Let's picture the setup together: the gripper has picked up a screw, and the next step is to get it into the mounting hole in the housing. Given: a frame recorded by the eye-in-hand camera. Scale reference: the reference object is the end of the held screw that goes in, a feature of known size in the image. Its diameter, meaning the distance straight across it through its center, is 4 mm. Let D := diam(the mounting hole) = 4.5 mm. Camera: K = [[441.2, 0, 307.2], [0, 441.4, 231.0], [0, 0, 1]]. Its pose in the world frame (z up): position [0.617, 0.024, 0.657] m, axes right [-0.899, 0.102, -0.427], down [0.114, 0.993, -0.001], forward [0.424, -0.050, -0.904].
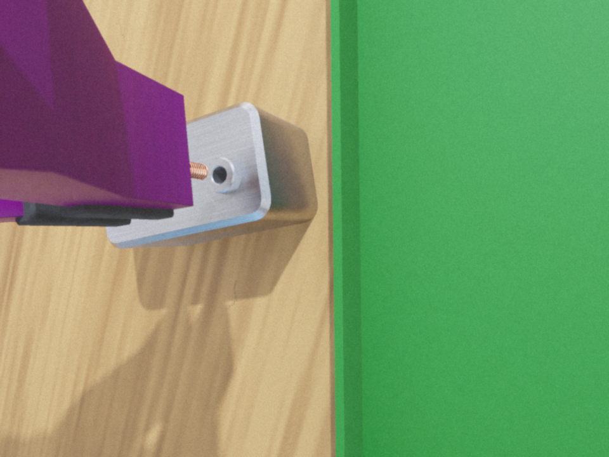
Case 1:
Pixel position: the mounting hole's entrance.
(218, 175)

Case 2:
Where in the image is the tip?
(202, 172)

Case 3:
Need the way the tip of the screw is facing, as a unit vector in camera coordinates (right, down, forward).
[0.42, 0.00, 0.91]

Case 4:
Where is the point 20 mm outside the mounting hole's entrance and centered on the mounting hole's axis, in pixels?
(161, 164)

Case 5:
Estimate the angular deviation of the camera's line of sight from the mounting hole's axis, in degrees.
37°

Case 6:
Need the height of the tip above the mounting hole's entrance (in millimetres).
6.5 mm

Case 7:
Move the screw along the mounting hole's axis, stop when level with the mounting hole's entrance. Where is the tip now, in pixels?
(218, 175)

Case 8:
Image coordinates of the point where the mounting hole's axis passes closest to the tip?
(202, 171)

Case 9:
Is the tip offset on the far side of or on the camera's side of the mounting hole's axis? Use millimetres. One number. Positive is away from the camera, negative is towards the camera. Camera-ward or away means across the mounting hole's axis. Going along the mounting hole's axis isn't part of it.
+0.1

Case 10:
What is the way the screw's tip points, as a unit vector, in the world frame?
[0.00, 0.00, -1.00]

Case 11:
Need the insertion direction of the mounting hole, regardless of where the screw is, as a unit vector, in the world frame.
[0.00, 0.00, -1.00]

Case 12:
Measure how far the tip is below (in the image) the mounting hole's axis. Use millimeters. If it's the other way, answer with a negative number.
+0.1

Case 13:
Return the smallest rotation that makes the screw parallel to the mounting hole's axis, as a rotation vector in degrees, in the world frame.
[0, 0, 0]

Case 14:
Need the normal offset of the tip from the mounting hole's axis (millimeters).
0.1 mm
